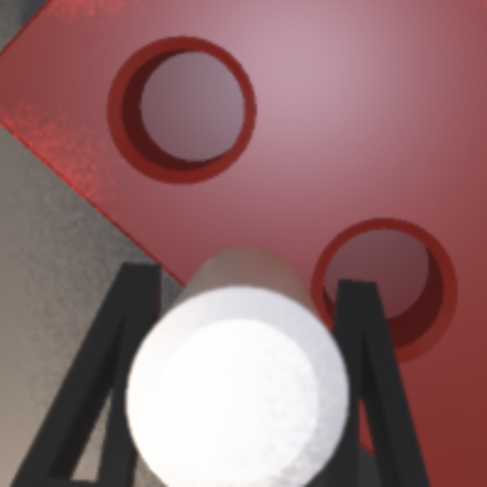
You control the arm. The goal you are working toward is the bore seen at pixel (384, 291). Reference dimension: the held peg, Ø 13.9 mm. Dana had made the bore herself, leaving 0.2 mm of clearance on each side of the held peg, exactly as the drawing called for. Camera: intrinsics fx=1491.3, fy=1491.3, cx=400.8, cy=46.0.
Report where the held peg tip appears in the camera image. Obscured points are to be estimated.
(245, 306)

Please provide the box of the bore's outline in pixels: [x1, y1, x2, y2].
[323, 230, 444, 352]

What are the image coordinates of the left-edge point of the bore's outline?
(323, 292)

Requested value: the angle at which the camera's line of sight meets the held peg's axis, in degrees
4°

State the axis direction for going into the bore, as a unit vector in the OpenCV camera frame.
[-0.07, 0.02, 1.00]

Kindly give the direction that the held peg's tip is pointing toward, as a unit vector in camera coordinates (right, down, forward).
[-0.10, 0.10, 0.99]

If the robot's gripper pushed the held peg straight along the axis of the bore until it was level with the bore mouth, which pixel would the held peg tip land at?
(246, 304)

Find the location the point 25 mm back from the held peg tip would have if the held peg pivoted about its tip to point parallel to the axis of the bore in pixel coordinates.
(236, 346)

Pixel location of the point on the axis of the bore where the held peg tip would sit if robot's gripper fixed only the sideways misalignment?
(385, 293)

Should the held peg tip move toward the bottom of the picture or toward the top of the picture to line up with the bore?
up

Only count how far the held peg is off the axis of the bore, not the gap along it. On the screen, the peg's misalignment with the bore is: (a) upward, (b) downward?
(b) downward

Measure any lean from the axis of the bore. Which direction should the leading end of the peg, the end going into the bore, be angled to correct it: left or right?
right

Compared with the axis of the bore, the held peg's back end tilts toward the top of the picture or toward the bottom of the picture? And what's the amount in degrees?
up, 5°

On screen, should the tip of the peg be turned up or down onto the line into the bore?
up
